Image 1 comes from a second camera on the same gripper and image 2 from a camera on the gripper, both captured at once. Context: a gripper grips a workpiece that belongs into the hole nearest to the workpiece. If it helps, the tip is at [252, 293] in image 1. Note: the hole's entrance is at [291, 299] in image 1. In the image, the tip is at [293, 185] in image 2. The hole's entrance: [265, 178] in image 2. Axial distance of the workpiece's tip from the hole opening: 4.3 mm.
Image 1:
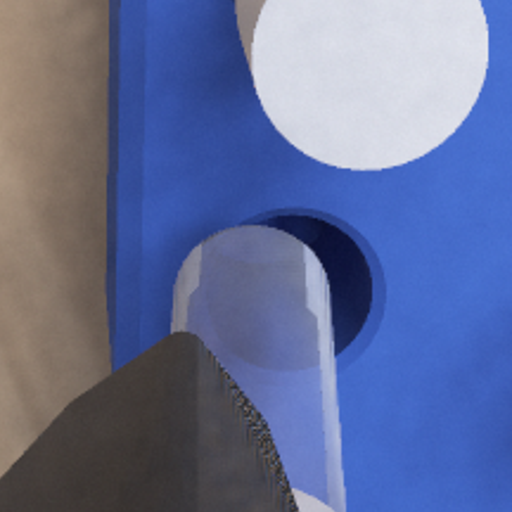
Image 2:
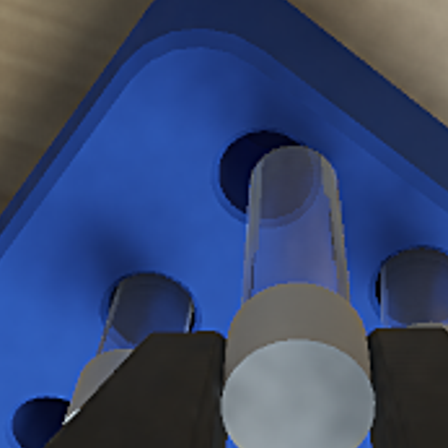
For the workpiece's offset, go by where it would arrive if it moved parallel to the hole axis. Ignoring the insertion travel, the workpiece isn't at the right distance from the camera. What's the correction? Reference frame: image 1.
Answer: Move it farther from the camera.
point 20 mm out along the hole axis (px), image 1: [324, 423]
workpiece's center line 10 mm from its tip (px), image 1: [251, 354]
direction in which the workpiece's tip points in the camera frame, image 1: [-0.01, -0.48, 0.87]
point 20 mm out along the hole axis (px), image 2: [254, 258]
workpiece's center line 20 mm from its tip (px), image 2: [295, 256]
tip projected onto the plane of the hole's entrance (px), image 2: [295, 169]
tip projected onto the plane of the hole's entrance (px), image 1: [246, 269]
